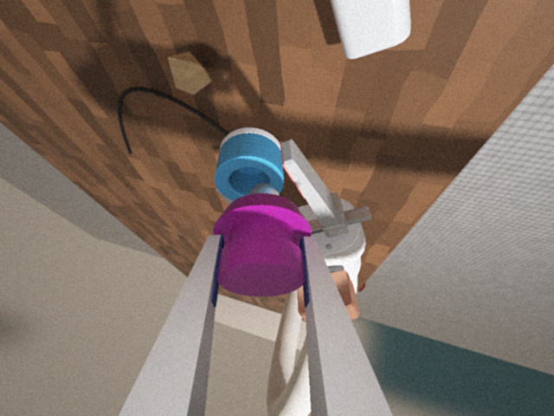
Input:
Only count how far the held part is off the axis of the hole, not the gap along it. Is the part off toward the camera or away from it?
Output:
away

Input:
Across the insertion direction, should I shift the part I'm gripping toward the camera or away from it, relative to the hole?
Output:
I should shift it toward the camera.

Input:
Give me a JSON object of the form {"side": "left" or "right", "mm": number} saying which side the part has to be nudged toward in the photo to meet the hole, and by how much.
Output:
{"side": "left", "mm": 8}

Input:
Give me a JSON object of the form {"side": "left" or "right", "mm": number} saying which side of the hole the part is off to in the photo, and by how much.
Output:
{"side": "right", "mm": 8}
